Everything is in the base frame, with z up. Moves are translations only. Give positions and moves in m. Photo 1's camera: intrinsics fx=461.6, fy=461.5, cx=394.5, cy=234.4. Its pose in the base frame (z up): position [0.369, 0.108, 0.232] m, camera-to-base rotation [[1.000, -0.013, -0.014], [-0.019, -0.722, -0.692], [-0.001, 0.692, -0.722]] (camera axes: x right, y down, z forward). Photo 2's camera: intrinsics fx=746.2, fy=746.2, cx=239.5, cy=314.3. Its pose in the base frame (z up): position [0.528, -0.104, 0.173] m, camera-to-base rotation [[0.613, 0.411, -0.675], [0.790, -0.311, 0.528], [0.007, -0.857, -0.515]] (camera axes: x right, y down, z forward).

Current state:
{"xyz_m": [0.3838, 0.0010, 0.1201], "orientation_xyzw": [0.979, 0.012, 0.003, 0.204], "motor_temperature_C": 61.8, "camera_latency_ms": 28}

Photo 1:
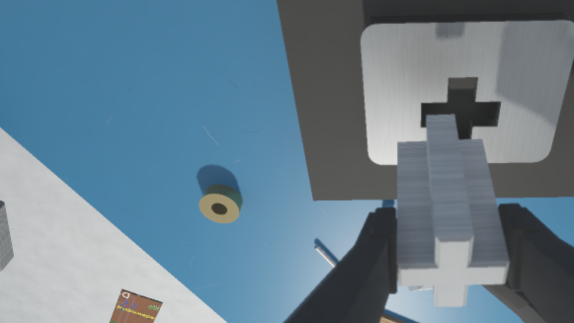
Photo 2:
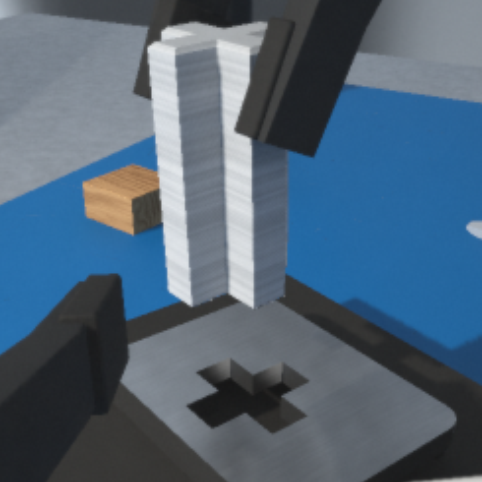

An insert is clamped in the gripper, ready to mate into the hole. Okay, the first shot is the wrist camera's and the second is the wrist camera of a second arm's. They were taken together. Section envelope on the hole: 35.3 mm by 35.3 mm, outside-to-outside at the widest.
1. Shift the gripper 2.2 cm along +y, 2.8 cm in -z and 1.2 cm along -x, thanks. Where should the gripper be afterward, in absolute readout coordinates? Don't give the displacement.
[0.3718, 0.0230, 0.0921]
